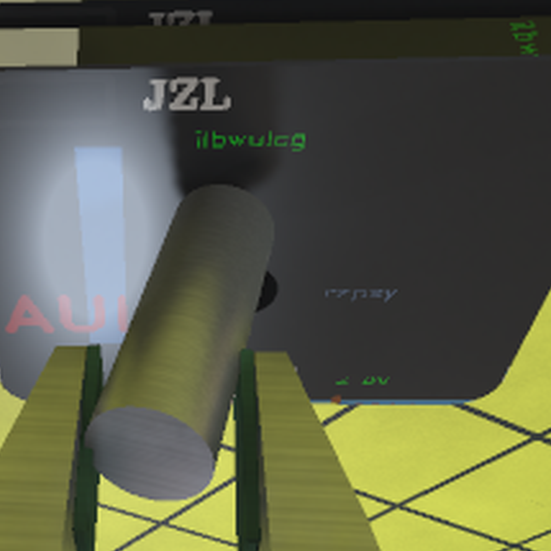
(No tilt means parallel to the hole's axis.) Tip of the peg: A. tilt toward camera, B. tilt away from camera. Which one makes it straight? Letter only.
A
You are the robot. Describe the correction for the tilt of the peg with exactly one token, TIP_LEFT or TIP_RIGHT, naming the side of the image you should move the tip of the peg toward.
TIP_LEFT
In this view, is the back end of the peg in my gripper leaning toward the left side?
Yes
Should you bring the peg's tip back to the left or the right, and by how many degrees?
The left, 13.0°
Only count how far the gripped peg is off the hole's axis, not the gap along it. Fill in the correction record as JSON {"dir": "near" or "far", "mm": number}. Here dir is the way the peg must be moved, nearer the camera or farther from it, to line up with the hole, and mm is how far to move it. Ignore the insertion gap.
{"dir": "far", "mm": 20}
